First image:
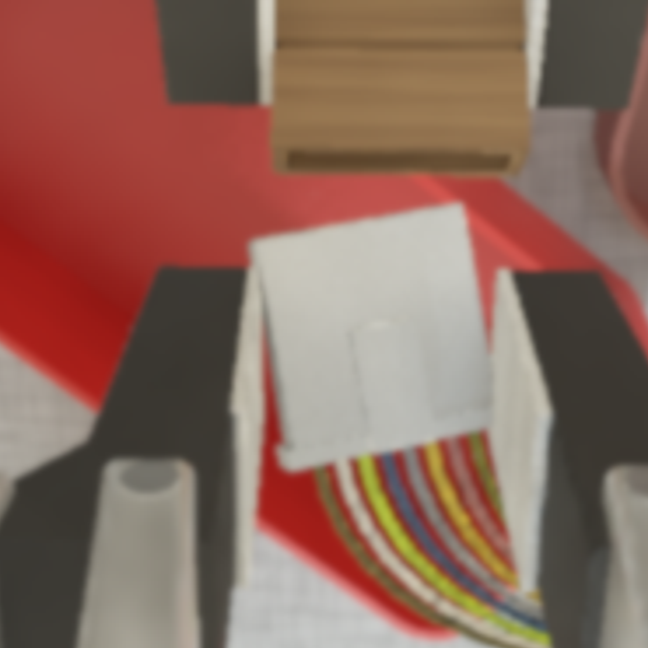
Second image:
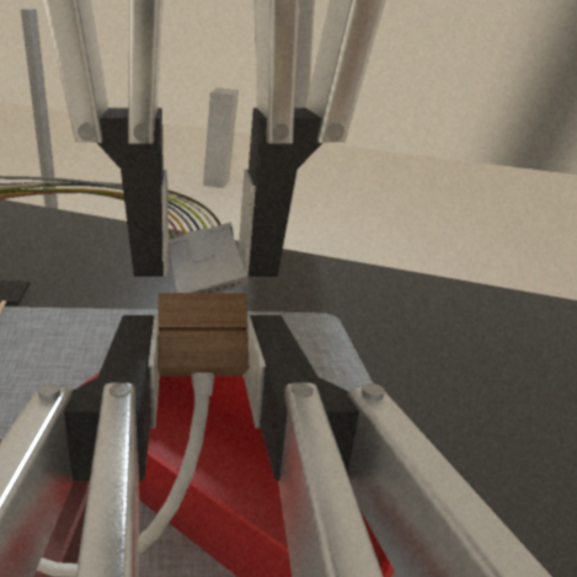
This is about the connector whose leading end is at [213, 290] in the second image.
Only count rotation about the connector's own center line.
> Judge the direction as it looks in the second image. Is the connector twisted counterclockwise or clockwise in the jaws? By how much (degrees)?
Counterclockwise, 12 degrees

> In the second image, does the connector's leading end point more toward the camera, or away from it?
Toward
